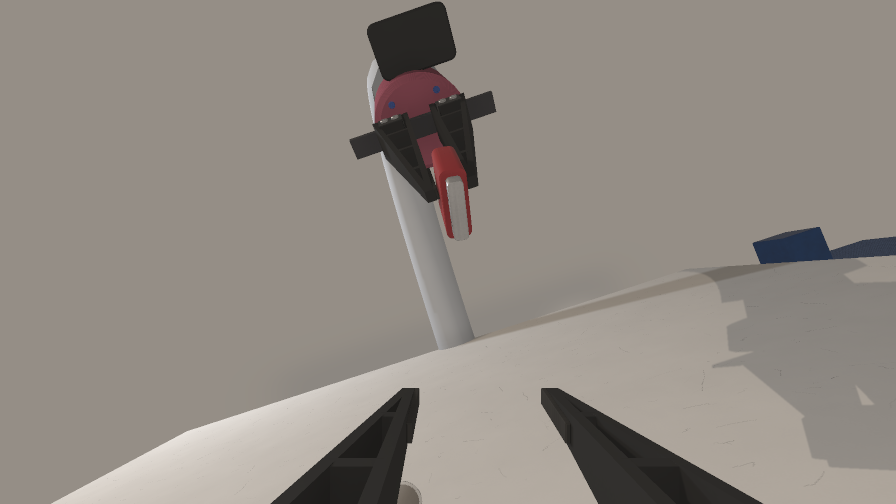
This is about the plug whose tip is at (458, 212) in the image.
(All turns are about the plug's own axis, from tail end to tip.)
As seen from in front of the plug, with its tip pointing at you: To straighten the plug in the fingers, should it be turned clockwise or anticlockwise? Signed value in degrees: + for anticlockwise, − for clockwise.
9.3
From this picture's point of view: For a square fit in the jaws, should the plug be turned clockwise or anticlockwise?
Anticlockwise
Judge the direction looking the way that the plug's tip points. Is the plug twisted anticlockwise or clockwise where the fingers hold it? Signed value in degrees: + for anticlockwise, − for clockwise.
9.3
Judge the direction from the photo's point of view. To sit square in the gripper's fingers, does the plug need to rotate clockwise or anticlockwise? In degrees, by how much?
Anticlockwise, 9.3°
